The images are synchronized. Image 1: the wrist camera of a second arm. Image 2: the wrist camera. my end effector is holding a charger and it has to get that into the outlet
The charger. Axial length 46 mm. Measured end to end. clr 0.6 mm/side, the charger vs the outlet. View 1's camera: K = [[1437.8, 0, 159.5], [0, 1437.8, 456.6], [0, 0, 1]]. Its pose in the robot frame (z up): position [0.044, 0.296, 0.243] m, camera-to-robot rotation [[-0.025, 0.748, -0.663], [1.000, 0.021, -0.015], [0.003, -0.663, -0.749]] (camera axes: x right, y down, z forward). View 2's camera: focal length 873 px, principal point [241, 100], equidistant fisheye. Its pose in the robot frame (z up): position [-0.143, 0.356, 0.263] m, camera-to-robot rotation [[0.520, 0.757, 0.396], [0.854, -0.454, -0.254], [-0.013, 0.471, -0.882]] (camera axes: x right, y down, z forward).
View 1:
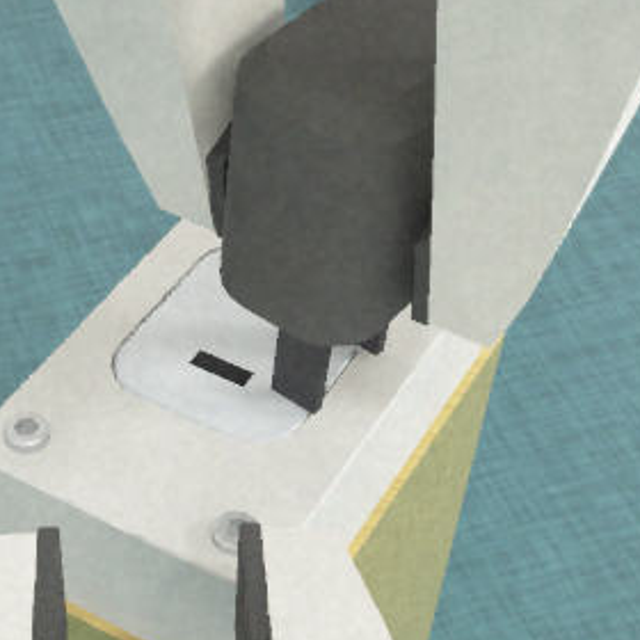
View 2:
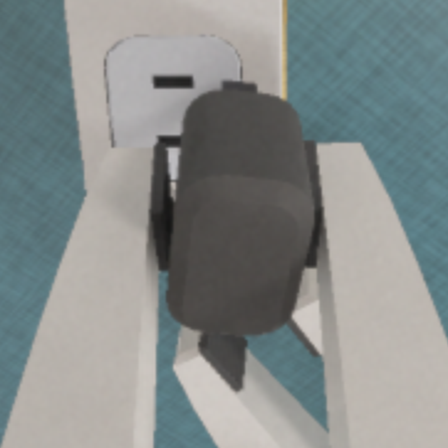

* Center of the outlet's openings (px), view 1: [247, 337]
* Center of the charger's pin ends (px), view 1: [327, 371]
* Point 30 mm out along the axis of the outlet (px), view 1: [261, 132]
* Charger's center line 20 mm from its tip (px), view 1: [349, 242]
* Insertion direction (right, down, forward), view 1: [0.00, 0.66, 0.75]
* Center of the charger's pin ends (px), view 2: [234, 114]
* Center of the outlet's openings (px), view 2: [174, 112]
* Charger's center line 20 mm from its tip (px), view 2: [235, 172]
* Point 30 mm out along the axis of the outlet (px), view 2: [159, 204]
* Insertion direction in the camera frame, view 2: [0.01, -0.47, 0.88]
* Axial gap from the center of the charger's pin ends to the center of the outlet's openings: 0.3 mm
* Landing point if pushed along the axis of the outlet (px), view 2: [234, 113]
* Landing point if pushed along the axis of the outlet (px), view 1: [327, 373]
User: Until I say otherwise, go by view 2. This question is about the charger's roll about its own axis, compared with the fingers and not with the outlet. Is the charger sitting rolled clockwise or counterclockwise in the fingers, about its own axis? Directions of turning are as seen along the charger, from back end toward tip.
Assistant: Clockwise
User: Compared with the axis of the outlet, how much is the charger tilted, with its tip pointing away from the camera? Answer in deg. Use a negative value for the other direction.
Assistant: 0
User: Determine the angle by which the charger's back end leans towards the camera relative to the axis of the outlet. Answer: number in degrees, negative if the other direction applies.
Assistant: 0
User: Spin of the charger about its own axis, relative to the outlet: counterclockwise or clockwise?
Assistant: Clockwise
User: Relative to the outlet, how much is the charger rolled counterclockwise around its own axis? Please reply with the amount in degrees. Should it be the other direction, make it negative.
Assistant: -8
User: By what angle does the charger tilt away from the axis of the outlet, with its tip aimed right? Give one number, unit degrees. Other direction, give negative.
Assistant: -2
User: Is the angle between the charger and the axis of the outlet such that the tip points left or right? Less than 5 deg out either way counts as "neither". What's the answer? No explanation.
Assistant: neither
